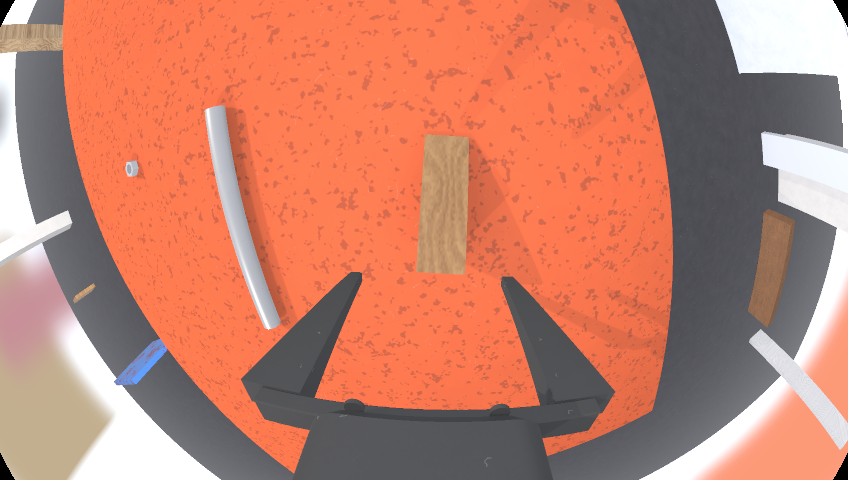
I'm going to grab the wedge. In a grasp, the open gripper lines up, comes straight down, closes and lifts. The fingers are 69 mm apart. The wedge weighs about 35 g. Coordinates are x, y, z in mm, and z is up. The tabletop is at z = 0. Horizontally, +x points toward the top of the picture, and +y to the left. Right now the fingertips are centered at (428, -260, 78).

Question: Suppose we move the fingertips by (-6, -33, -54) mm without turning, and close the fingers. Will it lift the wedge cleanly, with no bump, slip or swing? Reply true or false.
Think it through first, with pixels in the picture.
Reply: Open fingertips: (431, 246) and (531, 249)
Their height above the table: 24 mm
Way in: a finger hits the wedge at (424, 263).
Answer: false
